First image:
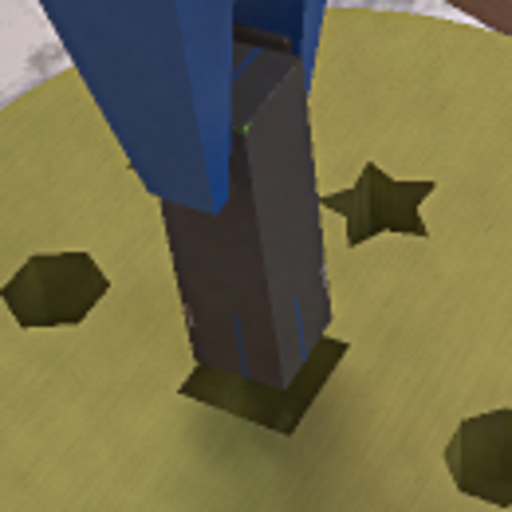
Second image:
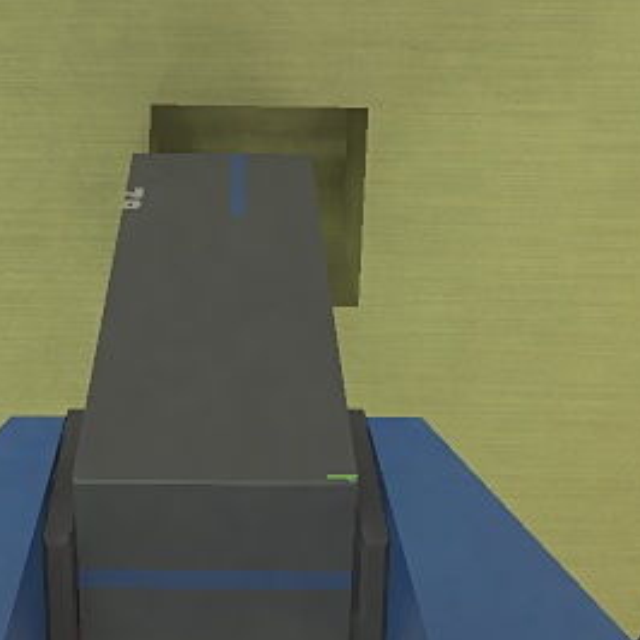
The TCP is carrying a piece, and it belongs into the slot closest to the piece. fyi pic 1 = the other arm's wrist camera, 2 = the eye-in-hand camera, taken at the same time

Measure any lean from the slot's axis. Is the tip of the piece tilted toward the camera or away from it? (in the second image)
toward
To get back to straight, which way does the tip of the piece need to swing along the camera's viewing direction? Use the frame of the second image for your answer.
Away from the camera
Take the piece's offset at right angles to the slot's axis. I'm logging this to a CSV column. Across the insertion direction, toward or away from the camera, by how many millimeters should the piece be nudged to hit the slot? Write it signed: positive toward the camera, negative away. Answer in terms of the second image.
2.1
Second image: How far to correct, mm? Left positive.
-4.7 mm
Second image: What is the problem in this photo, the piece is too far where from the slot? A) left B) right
A
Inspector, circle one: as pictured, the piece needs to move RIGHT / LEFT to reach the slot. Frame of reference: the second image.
Right
